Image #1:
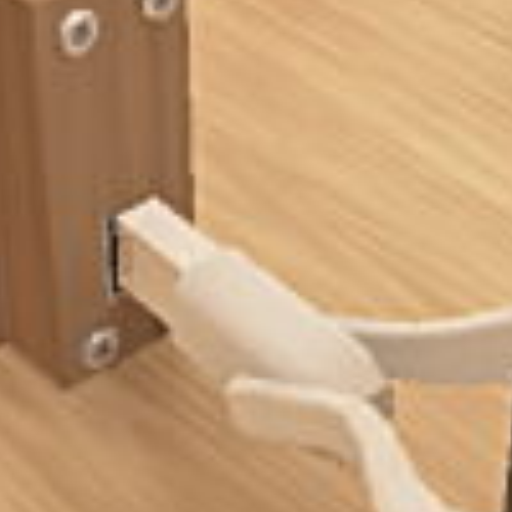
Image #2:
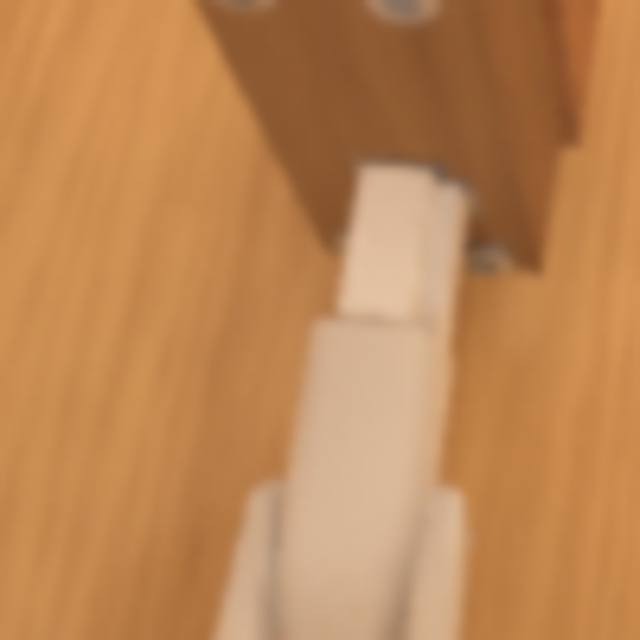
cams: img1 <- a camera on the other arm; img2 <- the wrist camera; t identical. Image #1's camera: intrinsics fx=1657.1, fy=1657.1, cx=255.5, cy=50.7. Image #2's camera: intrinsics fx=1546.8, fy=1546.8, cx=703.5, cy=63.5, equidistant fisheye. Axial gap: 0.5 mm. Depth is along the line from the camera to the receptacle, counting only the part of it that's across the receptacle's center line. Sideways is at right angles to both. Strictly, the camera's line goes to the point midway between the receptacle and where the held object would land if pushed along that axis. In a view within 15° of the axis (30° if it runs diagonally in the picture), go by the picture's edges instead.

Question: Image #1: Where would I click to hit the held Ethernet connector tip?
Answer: (134, 239)
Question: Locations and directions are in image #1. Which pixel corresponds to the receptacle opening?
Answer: (130, 249)
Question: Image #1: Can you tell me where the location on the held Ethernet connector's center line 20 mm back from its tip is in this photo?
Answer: (228, 315)
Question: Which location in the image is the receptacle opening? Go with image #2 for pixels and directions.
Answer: (408, 191)
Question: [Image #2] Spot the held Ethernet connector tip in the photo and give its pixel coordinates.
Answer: (408, 188)
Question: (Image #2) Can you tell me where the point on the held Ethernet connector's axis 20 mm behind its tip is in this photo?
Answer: (377, 390)
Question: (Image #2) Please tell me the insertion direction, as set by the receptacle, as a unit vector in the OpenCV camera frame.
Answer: [0.09, -0.86, 0.50]
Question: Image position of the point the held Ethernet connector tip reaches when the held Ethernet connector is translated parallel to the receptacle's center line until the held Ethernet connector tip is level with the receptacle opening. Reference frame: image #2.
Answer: (409, 184)
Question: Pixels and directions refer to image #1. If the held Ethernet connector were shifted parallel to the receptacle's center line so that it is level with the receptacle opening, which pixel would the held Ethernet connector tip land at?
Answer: (132, 237)
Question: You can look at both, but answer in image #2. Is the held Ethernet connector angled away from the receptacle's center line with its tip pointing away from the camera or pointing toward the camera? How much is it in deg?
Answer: 4 degrees toward
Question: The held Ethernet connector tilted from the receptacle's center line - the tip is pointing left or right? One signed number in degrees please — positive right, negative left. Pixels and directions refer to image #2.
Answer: -1
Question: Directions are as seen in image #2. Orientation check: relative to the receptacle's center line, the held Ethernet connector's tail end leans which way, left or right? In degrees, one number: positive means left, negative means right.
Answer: -1
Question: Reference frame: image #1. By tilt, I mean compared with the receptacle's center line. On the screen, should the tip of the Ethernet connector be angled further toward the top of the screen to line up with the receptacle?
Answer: No
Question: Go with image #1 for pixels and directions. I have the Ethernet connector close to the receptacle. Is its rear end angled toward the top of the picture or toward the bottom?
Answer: Bottom
